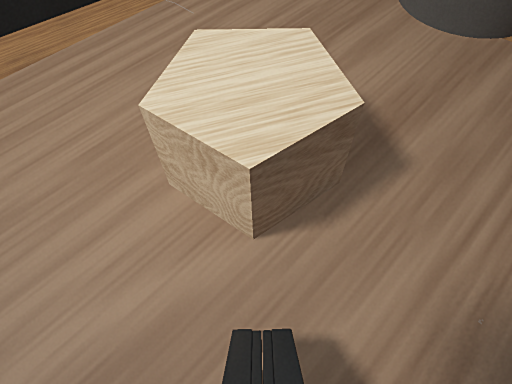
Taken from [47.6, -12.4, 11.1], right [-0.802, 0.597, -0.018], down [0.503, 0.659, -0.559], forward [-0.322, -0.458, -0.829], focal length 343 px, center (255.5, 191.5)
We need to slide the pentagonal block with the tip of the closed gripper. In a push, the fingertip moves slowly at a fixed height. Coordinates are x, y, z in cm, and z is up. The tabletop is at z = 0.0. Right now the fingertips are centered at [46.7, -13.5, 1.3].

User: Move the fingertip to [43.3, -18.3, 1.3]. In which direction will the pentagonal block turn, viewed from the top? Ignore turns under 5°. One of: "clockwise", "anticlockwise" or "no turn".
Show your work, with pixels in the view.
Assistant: The push goes from [262, 359] to [256, 176].
In the view, it goes mostly up.
The center of mass is at [252, 126]. Projected to the push's height, it's at [253, 141].
The push's line passes through the center of mass.
Pushing up, through the center of mass, slides it with almost no turn.
Answer: no turn

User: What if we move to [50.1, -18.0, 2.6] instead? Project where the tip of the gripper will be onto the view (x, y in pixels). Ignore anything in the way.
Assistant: [51, 282]

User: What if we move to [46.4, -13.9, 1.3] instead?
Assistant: [263, 340]
